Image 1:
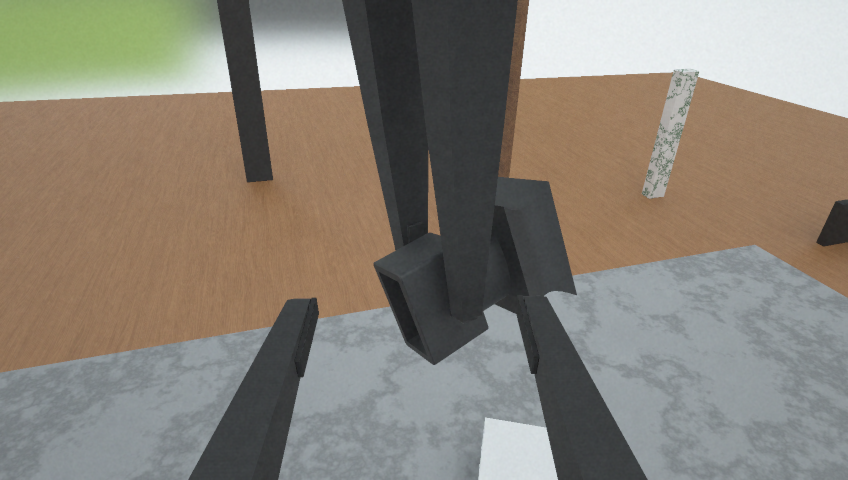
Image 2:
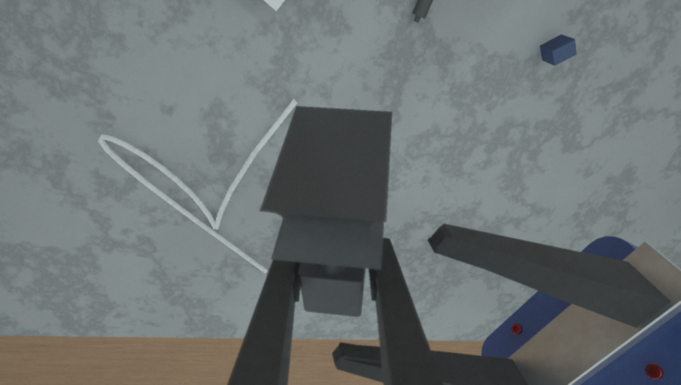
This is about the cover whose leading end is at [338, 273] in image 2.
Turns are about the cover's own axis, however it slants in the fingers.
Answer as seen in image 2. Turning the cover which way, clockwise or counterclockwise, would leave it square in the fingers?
counterclockwise
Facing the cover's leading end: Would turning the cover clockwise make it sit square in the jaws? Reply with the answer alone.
yes
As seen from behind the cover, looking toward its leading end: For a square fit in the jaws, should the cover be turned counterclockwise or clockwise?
counterclockwise
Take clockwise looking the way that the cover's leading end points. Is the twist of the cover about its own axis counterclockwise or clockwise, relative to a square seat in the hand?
clockwise
